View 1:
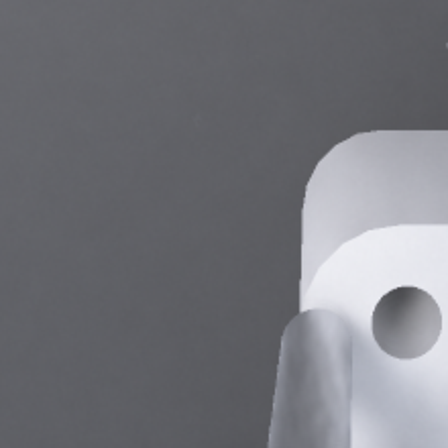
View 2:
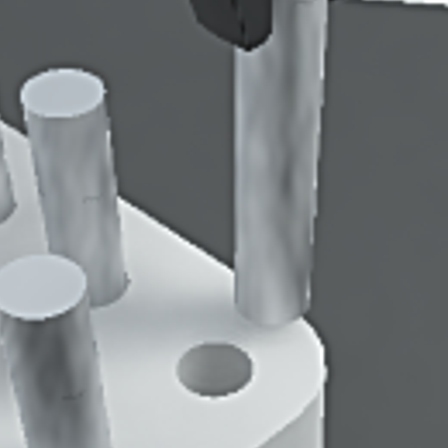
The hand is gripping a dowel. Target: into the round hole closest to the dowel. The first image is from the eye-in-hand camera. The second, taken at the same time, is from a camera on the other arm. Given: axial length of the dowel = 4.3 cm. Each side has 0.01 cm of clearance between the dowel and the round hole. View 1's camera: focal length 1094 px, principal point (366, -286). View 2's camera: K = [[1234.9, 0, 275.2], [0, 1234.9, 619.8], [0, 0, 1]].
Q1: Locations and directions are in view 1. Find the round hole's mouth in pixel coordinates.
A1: (406, 322)
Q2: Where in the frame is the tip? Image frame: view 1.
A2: (316, 345)
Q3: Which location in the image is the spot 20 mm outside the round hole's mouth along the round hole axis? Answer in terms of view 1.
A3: (424, 425)
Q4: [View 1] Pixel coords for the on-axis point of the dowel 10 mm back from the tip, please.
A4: (313, 394)
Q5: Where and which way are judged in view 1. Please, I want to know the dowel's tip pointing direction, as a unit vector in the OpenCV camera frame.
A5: [-0.01, 0.06, 1.00]
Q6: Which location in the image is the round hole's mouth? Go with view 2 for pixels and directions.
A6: (214, 369)
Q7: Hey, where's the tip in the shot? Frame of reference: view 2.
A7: (272, 301)
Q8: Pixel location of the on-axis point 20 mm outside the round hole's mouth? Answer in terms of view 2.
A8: (206, 207)
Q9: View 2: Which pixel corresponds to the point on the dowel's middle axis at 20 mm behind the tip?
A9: (277, 131)
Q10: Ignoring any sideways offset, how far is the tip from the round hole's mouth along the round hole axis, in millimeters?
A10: 2 mm
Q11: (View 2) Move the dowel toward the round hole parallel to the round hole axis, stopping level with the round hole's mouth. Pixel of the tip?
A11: (272, 313)
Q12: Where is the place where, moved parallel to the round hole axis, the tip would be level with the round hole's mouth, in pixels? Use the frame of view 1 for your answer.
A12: (316, 337)
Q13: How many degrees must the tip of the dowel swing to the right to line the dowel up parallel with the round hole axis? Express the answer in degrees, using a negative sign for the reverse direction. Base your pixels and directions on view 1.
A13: -2
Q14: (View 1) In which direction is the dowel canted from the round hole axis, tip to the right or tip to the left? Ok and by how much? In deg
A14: 2° right
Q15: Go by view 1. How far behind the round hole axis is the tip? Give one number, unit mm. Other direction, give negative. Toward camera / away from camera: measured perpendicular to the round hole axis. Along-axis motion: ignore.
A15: 0
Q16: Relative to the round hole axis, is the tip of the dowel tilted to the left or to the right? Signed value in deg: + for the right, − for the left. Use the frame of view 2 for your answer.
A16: -2
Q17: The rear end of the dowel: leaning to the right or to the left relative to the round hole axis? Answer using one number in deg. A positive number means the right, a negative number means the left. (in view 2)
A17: 2
